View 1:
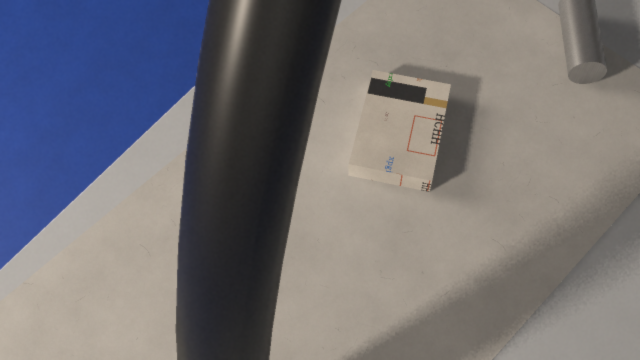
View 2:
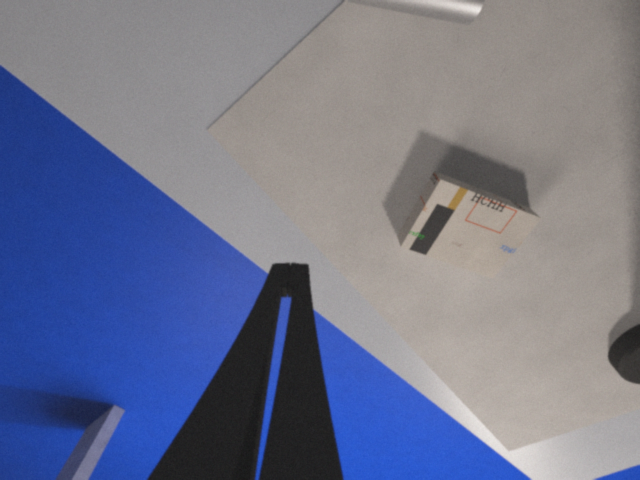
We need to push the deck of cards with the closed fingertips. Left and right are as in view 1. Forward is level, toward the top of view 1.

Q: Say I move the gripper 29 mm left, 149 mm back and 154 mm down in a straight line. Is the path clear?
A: No
